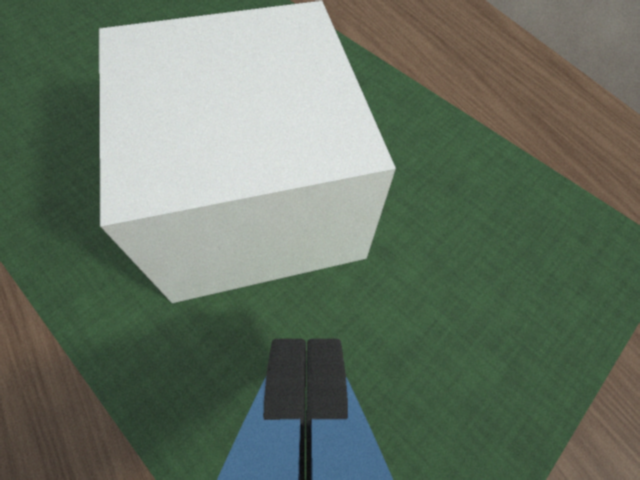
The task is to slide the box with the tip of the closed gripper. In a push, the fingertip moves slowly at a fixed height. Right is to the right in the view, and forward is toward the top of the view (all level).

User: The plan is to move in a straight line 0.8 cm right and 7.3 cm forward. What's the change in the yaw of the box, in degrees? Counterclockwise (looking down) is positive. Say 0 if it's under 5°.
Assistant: 30
